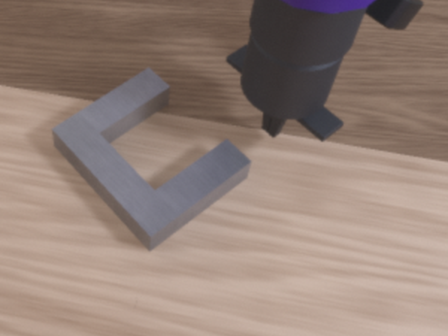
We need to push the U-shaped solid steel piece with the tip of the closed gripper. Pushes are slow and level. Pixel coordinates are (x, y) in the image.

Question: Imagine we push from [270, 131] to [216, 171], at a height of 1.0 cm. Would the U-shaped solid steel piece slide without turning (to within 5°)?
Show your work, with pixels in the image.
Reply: In the image, it goes mostly left.
The center of mass is at [140, 159].
The push's line passes below the center of mass.
Pushing left, below the center of mass, turns it clockwise.
Answer: No
